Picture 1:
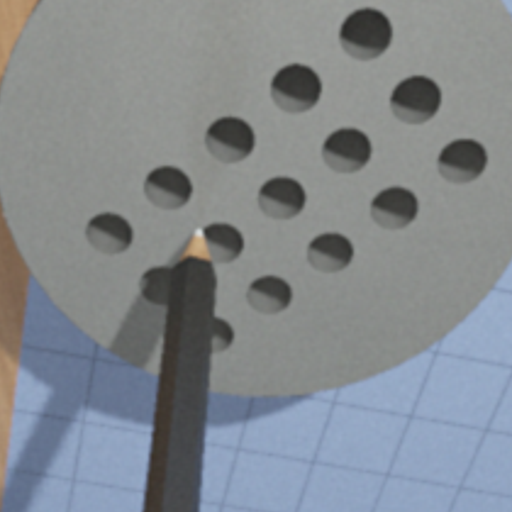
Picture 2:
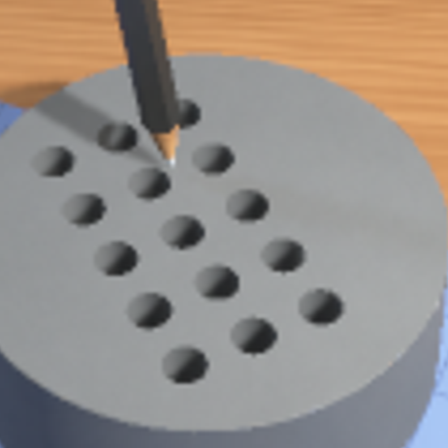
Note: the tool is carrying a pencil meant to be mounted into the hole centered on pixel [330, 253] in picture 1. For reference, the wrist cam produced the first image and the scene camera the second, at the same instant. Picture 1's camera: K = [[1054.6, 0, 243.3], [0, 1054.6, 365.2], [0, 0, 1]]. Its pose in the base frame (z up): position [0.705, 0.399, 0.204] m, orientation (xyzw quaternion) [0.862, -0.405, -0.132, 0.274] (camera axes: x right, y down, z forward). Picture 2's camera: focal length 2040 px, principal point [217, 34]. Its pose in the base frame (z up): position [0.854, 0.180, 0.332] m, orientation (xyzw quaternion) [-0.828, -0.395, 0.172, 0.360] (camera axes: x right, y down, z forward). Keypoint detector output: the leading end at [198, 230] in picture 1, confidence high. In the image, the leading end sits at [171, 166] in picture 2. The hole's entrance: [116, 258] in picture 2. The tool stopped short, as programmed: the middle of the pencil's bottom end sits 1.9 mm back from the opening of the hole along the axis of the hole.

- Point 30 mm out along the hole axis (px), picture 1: [341, 344]
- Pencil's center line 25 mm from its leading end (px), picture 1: [189, 322]
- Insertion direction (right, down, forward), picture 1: [0.01, -0.58, 0.81]
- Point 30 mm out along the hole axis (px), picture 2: [110, 149]
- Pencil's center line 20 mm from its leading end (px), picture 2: [155, 91]
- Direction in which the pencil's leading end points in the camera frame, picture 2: [0.14, 0.76, 0.64]
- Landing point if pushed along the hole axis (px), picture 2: [171, 172]
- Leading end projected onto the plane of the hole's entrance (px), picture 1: [199, 225]
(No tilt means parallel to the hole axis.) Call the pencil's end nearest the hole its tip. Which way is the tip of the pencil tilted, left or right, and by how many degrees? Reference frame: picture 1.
Right, 2 degrees
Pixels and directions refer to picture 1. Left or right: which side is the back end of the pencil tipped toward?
Left
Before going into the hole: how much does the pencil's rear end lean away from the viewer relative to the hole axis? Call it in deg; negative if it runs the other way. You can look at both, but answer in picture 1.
9
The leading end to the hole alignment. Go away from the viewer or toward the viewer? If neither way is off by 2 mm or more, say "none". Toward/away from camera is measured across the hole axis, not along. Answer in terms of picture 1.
Away
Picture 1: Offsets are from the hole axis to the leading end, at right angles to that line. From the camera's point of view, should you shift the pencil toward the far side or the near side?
The far side
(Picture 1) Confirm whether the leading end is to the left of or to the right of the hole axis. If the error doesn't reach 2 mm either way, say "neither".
Left
